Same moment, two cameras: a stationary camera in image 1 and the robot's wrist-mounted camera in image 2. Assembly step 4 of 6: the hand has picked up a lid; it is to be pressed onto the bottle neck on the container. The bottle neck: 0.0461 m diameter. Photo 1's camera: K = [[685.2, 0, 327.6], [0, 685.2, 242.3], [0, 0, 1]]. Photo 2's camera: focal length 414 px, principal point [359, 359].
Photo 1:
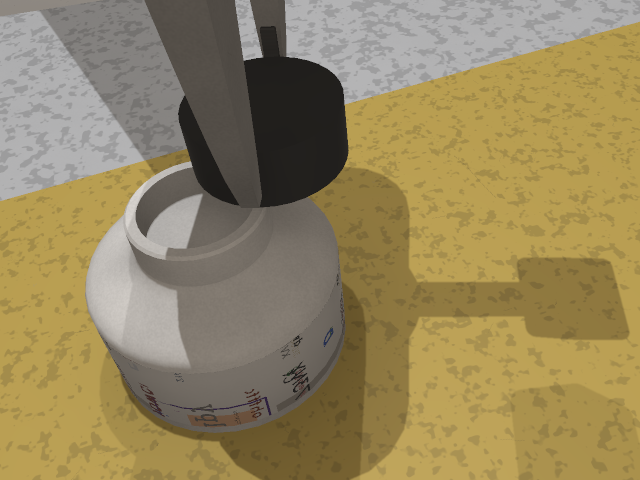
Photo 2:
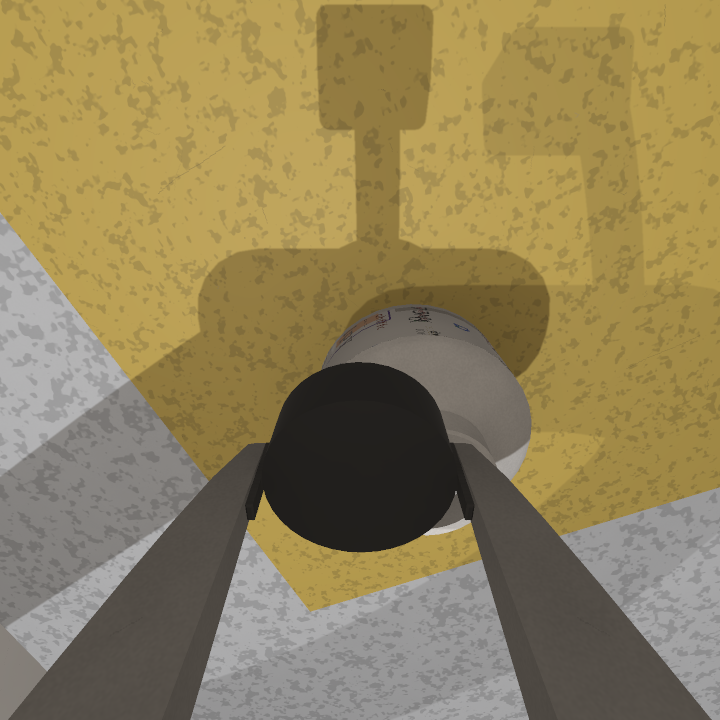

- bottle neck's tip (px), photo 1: [195, 204]
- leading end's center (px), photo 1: [271, 154]
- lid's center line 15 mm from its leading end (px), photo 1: [264, 117]
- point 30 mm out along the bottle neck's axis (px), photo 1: [171, 128]
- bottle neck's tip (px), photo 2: [430, 487]
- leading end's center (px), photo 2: [360, 436]
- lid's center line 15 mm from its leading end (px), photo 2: [359, 468]
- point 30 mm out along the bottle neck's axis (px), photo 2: [447, 565]
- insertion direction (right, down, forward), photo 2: [0.00, -0.42, 0.91]
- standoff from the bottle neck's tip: 0.6 mm
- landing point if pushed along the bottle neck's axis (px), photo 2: [360, 435]
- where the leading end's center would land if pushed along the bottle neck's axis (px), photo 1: [271, 156]
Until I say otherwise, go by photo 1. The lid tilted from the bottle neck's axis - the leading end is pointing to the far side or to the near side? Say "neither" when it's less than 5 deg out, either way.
neither
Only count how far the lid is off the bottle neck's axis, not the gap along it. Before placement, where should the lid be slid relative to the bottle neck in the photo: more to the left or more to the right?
It should be slid more to the left.
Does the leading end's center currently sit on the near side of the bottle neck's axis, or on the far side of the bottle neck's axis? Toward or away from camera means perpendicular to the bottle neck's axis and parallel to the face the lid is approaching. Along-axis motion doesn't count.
far side
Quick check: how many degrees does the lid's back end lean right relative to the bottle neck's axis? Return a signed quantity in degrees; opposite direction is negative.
0
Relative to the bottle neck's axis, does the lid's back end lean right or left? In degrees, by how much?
0 deg
